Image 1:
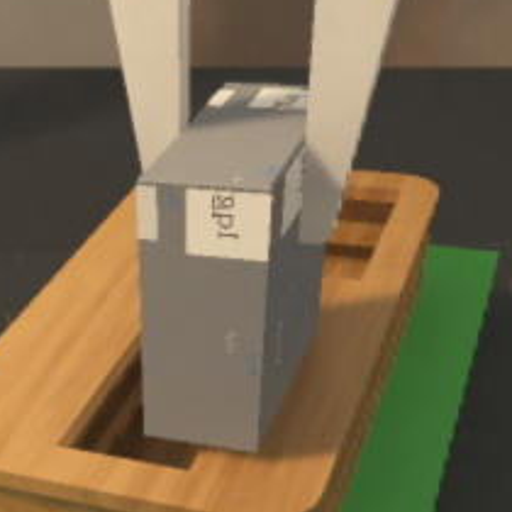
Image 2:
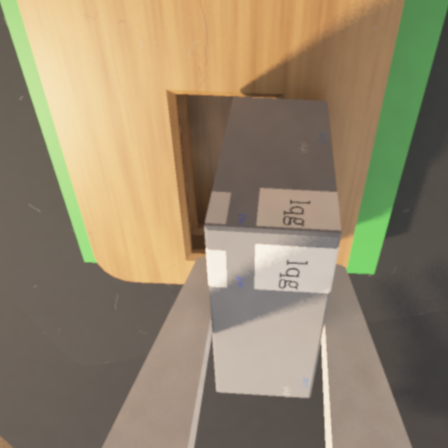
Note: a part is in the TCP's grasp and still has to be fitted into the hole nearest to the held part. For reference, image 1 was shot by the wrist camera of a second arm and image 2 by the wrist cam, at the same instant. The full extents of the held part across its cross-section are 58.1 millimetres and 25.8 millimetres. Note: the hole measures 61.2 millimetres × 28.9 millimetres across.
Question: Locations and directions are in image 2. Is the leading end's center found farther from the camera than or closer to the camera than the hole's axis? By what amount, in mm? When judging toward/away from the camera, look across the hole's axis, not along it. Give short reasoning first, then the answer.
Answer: Image 2: leading end at x=275, y=186, hole at x=227, y=189
Image 1: leading end at x=236, y=380, hole at x=170, y=384
Let g be the gap along the axis, d the offset away from image 2's camera, and s the offset to the right in image 2
s ≈ 15.1 mm
In image 2 it looks -3.3 mm out along the axis: 0.58 g + 0.81 d - 0.07 s = -3.3
In image 1 it looks 0.9 mm out along the axis: 0.86 g - 0.48 d - 0.19 s = 0.9
Solving: g = 2.0 mm, d = -4.2 mm
Answer: Closer, 4.2 mm
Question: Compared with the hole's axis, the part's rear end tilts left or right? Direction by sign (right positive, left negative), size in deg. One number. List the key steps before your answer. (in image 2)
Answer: Leading end at x=275, y=186
50 mm back along its center line: x=268, y=304
If it were straight, that would be at x=273, y=305
The difference has a component of 4.7 px left
At about 4.14 px/mm, that's 4.7 / 4.14 = 1.1 mm
Its rear end leans asin(1.1 / 50) = 1° that way, so its leading end points right
Answer: -1
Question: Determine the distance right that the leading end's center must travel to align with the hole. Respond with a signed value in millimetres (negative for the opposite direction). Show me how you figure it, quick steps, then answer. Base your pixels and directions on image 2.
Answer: Leading end at x=275, y=186, hole at x=227, y=189
Gap along the axis ≈ 1.9 mm
Pushed straight in, it lands at x=275, y=183
Its miss has a component of 46.8 px right
Scale that way ≈ 3.1 px/mm
Offset = 46.8 / 3.1 = 15.1 mm
Answer: -15.1
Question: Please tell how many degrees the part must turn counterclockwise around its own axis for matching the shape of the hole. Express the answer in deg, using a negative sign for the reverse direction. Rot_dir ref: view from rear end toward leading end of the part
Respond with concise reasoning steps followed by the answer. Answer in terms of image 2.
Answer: Across its leading end, its midline runs from x=236, y=184 to x=313, y=188
Matched to the hole, that would run from x=236, y=184 to x=313, y=188
So it's rolled about 0°
Answer: 0
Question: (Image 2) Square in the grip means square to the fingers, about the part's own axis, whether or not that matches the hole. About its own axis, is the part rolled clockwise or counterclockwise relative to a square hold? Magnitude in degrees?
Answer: 0°
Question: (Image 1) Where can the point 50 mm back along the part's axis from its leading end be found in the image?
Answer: x=244, y=166
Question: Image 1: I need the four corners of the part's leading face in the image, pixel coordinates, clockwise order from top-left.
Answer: x=220, y=319, x=314, y=330, x=254, y=453, x=147, y=436
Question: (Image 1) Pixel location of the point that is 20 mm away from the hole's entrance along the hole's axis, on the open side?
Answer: x=171, y=308
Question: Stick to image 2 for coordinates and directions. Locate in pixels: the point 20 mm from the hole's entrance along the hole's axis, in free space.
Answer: x=222, y=229
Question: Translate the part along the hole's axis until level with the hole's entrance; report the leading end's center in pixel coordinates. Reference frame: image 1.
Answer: x=235, y=387
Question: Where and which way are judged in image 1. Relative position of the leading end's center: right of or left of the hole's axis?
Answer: Right
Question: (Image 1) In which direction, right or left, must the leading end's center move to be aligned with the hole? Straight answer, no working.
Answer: Left
